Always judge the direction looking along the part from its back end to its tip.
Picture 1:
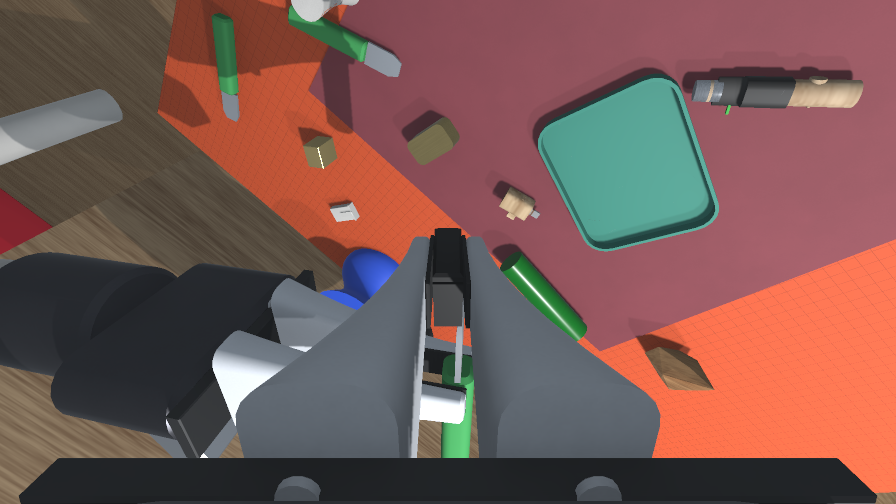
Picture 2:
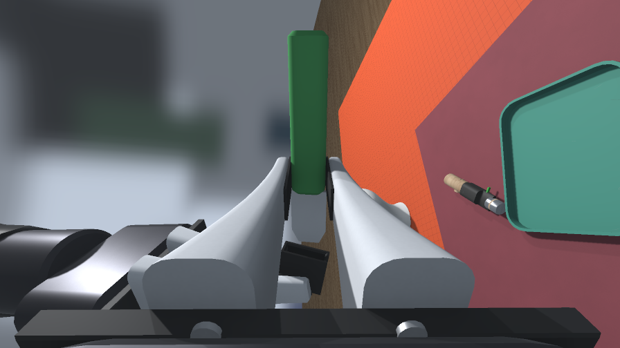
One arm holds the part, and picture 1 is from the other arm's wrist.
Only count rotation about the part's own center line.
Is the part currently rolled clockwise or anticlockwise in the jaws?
clockwise
